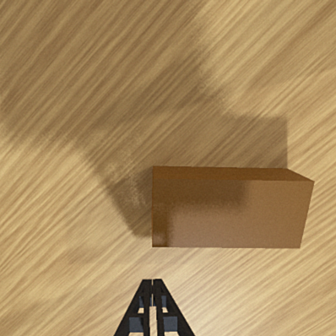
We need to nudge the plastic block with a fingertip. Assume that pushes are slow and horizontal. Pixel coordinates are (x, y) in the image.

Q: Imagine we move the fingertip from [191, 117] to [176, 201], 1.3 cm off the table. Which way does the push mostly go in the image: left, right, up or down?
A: down

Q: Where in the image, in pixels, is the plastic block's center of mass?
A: [223, 205]

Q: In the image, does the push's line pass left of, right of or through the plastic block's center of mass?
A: Left of it

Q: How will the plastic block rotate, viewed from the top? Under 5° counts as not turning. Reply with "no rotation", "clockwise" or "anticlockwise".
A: anticlockwise
